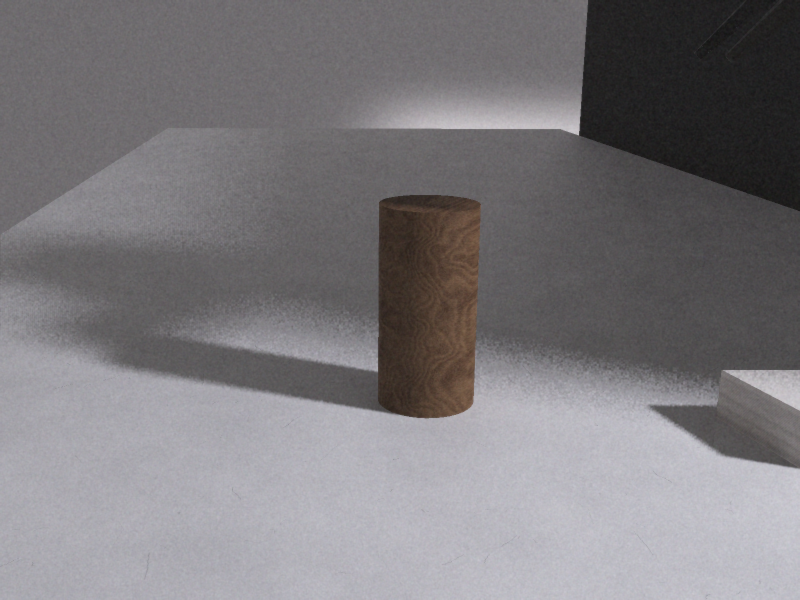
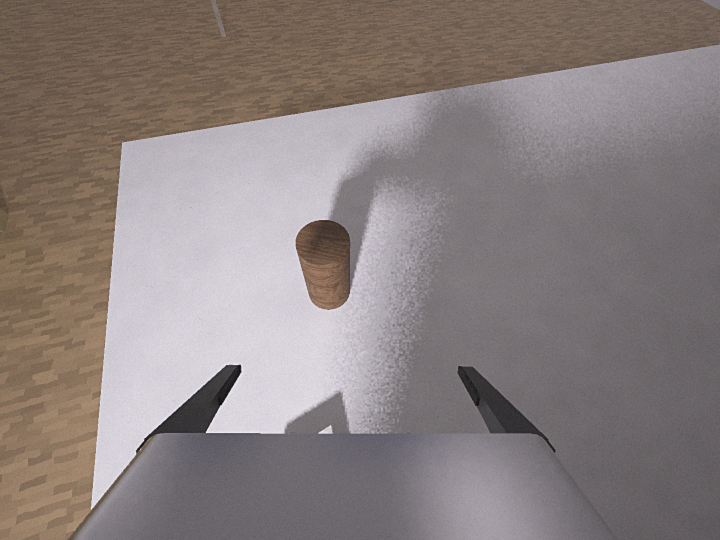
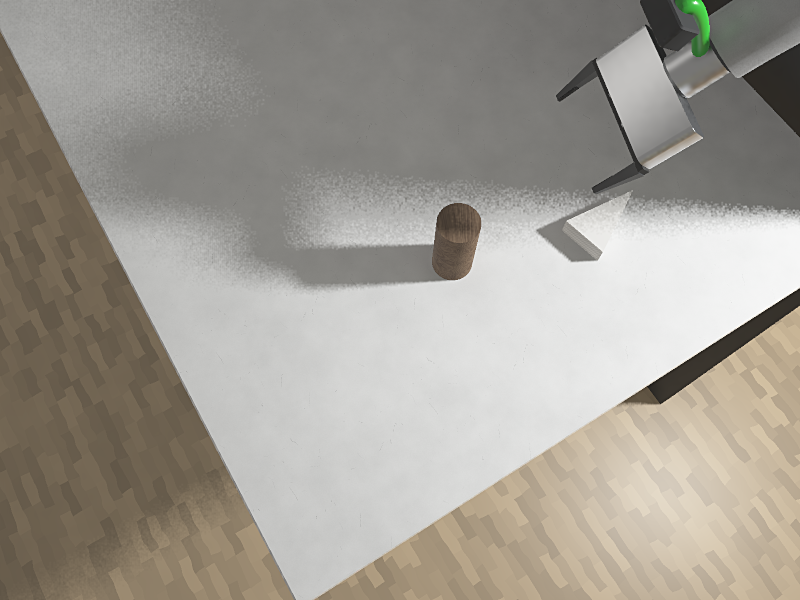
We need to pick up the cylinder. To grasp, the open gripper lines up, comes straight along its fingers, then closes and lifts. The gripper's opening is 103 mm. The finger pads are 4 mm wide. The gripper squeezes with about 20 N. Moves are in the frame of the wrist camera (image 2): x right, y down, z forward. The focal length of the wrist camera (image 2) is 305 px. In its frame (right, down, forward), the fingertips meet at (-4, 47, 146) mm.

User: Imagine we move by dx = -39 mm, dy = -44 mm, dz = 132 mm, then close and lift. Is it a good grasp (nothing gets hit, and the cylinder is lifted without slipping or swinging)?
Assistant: No.

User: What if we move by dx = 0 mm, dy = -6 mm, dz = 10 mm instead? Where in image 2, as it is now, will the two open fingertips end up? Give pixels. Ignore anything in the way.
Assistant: (249, 349) and (451, 351)
